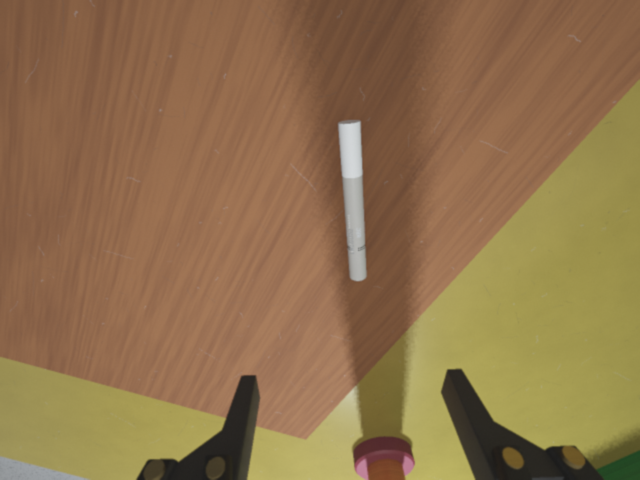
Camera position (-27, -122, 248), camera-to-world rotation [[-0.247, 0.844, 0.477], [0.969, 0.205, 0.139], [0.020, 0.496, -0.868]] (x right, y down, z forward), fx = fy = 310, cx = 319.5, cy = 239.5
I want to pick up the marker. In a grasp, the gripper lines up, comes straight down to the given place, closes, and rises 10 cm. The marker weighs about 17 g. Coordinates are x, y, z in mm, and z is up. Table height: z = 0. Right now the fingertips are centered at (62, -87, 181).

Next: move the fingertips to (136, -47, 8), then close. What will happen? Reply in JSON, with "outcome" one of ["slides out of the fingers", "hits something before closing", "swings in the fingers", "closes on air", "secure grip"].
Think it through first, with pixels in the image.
Open fingertips: (316, 276) and (382, 274)
Their height above the table: 8 mm
Way in: clear.
The fingers overlap it by 8 mm from their tips.
Width at the pads: 15 mm
Once gripped, the pads press on it head-on.
Weight: about 17 g
Center of mass: (354, 208), 68 mm horizontally from the middle of where it's gripped
The pads can hold that.
Answer: {"outcome": "secure grip"}

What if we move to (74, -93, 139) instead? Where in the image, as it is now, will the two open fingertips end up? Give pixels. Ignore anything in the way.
(256, 321) and (389, 317)

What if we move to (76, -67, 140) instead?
(308, 333) and (438, 329)

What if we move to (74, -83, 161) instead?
(270, 362) and (422, 357)

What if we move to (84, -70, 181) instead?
(295, 428) and (460, 423)

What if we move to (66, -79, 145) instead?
(287, 323) and (427, 318)

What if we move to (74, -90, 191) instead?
(241, 434) and (433, 428)

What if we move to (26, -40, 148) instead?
(402, 272) and (560, 267)

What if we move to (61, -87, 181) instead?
(258, 385) and (444, 379)
